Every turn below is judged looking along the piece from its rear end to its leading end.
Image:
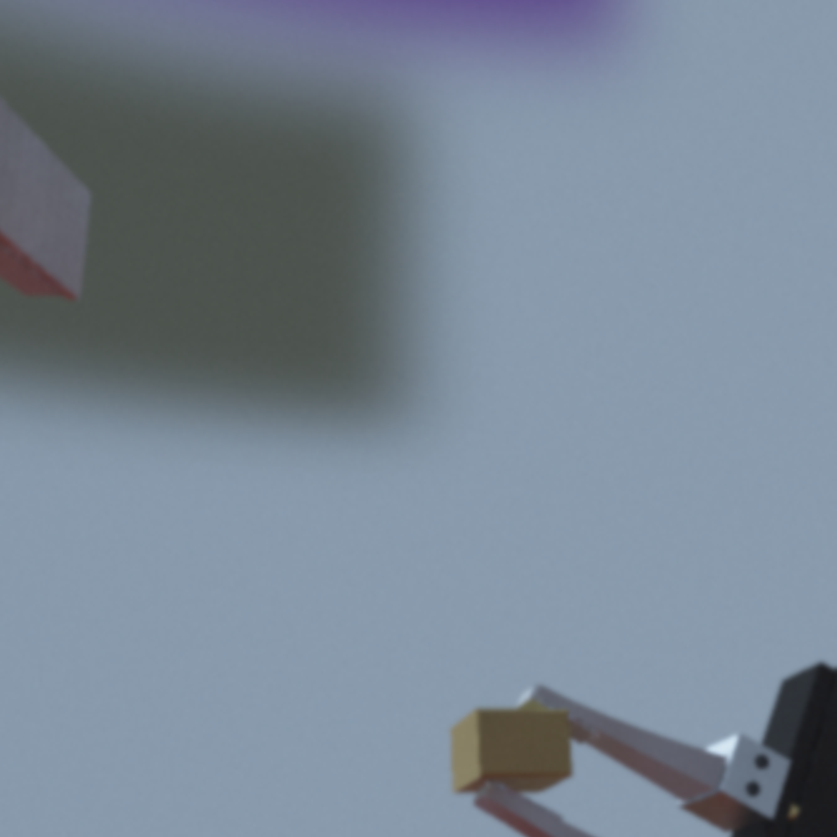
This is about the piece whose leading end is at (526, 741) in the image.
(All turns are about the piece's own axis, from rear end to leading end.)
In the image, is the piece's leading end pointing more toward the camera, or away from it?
toward
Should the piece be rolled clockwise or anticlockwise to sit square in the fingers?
anticlockwise
